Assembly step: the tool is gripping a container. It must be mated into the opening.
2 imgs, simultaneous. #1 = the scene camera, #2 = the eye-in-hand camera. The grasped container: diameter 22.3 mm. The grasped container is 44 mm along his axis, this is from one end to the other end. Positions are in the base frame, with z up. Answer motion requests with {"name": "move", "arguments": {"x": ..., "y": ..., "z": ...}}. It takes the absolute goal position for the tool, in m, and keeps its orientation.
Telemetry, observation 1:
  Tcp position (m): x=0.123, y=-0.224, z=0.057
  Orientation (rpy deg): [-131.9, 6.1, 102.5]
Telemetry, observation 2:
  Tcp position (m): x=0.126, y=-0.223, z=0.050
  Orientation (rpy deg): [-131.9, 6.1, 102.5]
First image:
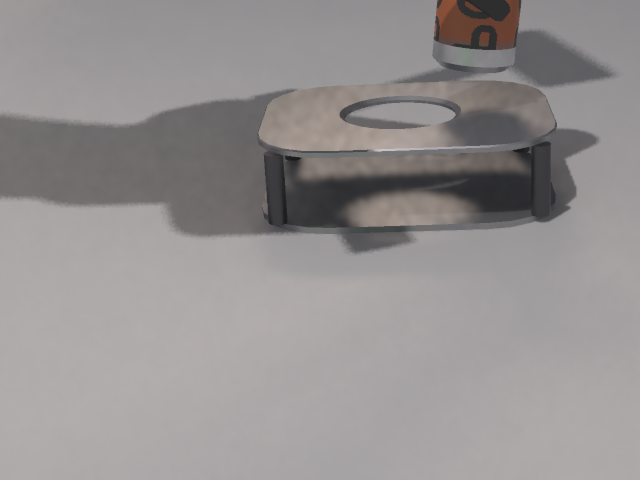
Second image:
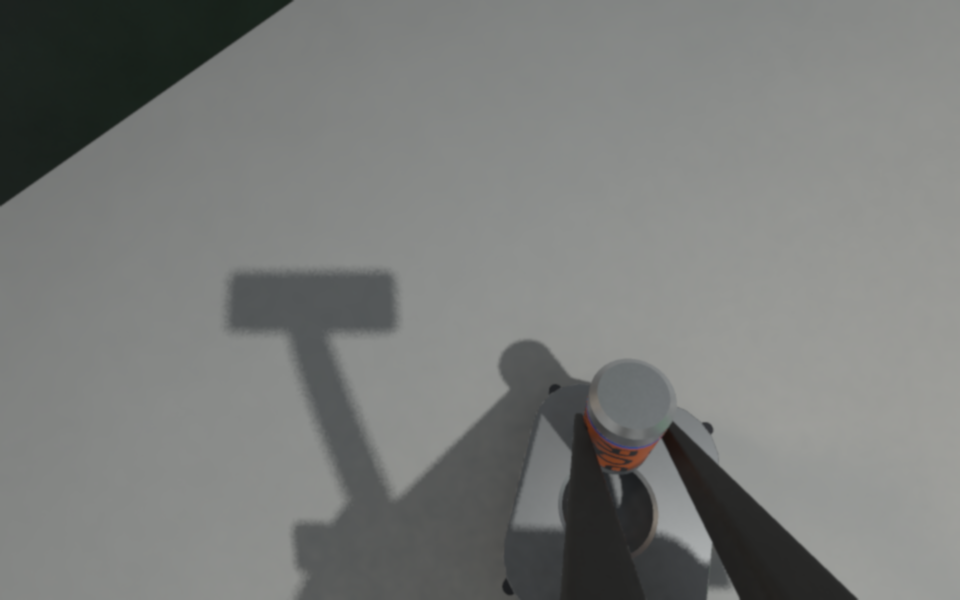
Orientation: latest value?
[-131.9, 6.1, 102.5]
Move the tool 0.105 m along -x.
{"name": "move", "arguments": {"x": 0.021, "y": -0.223, "z": 0.050}}
